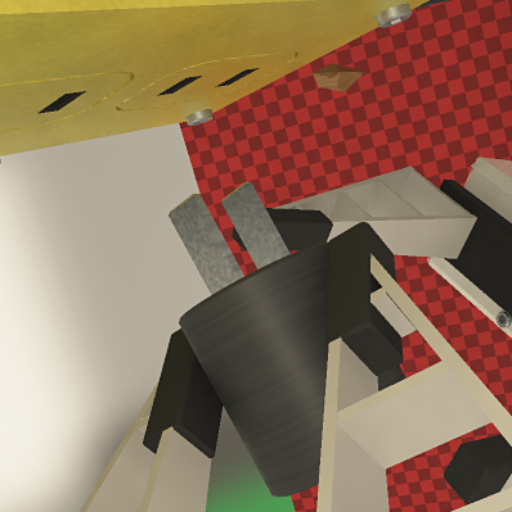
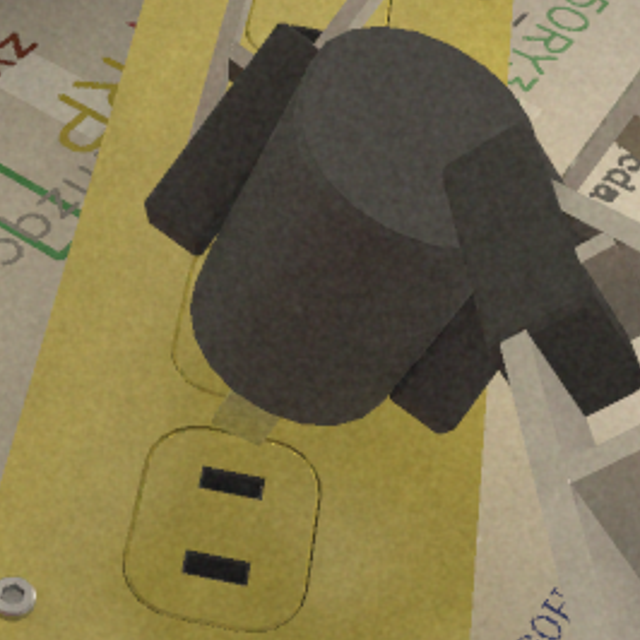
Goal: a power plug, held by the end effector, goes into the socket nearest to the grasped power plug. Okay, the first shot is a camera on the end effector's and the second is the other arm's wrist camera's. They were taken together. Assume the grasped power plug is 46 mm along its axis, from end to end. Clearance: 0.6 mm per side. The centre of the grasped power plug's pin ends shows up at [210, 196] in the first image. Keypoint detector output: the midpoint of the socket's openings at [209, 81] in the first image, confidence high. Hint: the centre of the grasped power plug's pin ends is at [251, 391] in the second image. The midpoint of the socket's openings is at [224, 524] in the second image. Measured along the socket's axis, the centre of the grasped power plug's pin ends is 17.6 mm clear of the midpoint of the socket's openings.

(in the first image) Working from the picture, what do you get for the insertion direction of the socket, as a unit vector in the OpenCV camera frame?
[-0.32, -0.94, -0.14]

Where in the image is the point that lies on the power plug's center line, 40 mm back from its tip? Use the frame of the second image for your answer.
[397, 172]

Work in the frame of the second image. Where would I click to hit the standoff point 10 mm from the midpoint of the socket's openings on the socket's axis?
[234, 481]

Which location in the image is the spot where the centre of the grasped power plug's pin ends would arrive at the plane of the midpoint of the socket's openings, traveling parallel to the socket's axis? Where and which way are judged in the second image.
[233, 472]

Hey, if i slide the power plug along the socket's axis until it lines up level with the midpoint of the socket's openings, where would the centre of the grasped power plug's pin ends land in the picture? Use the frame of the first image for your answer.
[170, 87]

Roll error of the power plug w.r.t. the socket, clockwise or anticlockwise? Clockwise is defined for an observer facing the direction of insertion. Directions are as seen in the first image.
Clockwise

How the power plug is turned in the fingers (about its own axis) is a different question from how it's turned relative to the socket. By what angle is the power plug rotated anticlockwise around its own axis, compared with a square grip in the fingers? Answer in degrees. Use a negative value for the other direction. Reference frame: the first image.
+14

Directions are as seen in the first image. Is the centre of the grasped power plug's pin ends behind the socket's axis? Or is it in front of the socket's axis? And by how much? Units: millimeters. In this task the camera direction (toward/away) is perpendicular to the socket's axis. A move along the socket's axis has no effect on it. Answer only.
In front, 5 mm

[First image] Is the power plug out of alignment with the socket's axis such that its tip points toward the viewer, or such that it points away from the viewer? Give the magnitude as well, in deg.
Away, 9°

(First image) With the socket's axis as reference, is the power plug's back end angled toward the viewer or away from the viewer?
Toward

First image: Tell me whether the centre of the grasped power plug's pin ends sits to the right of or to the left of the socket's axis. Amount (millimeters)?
Left, 6 mm

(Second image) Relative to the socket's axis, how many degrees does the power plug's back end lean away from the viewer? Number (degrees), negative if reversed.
0
